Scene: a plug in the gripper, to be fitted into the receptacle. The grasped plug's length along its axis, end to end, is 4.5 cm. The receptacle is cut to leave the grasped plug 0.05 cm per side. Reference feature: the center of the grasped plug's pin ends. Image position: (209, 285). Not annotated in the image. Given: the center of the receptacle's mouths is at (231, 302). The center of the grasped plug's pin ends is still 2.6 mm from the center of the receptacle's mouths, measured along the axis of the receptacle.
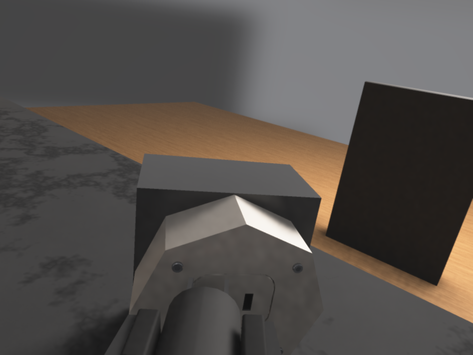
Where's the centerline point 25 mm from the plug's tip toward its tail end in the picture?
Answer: (201, 338)
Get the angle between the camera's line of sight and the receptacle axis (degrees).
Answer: 42°
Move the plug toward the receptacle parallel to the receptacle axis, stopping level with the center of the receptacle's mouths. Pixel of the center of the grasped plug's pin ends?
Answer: (208, 280)
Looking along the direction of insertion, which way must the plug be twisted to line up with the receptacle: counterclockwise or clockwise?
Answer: clockwise
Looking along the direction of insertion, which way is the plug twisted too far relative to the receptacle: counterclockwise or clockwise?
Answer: counterclockwise
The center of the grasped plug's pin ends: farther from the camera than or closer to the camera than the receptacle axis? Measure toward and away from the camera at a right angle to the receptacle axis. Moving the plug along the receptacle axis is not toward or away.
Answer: Closer
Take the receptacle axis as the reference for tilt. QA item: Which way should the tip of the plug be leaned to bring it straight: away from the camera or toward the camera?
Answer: The tip should be leaned 4° toward the camera.
